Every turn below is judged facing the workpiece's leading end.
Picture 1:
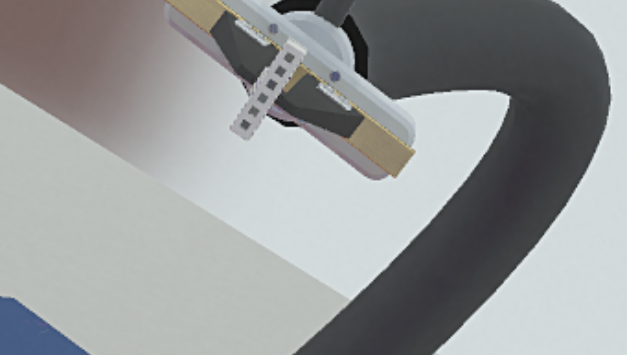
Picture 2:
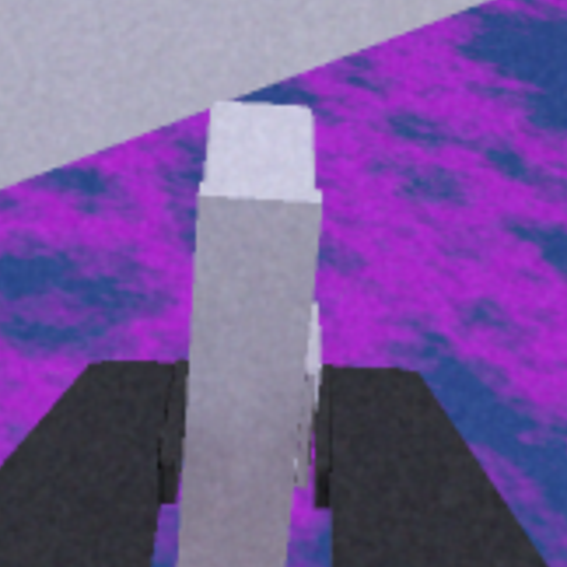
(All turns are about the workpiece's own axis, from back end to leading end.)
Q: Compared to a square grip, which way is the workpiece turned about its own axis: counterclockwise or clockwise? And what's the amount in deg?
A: Counterclockwise, 4.0°

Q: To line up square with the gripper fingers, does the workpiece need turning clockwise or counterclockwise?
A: Clockwise
